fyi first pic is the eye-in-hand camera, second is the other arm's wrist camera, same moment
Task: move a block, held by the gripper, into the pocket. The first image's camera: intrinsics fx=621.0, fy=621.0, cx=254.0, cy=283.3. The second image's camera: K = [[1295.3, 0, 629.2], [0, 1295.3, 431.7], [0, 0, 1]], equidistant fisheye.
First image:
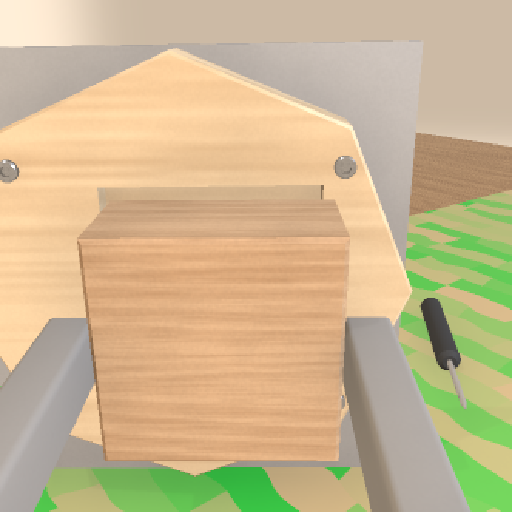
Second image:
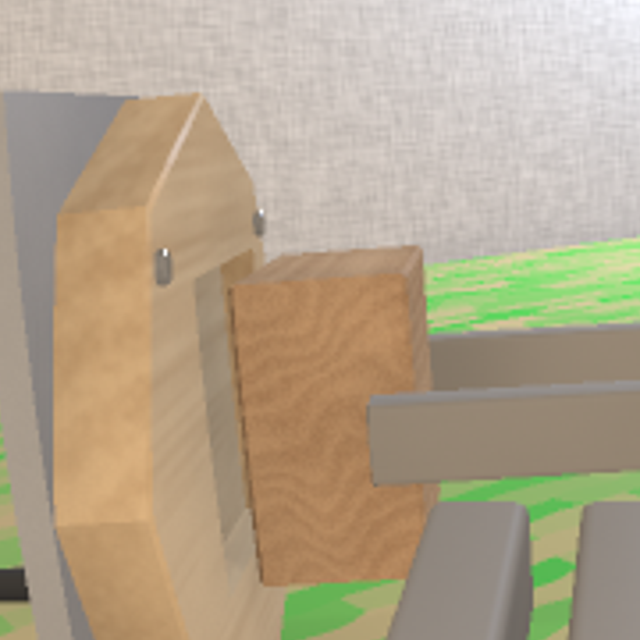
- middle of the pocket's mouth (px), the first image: [214, 290]
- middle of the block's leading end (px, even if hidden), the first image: [225, 301]
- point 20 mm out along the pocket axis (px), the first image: [208, 322]
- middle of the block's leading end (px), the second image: [267, 407]
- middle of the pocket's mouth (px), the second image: [240, 407]
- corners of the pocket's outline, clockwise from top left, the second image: [193, 279], [252, 247], [278, 506], [230, 598]
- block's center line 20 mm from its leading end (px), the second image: [365, 401]
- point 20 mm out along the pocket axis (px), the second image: [338, 401]
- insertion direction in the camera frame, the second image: [-0.99, 0.06, -0.09]
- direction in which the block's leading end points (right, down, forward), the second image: [-0.99, 0.06, -0.09]
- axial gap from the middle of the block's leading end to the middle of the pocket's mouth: 5 mm
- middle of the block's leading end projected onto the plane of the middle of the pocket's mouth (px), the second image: [243, 409]
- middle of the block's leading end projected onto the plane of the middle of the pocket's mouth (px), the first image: [226, 293]

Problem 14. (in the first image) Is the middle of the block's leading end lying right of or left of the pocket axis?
right

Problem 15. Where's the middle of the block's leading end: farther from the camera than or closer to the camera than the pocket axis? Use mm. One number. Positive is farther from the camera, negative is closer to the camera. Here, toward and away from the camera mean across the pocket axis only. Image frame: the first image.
0
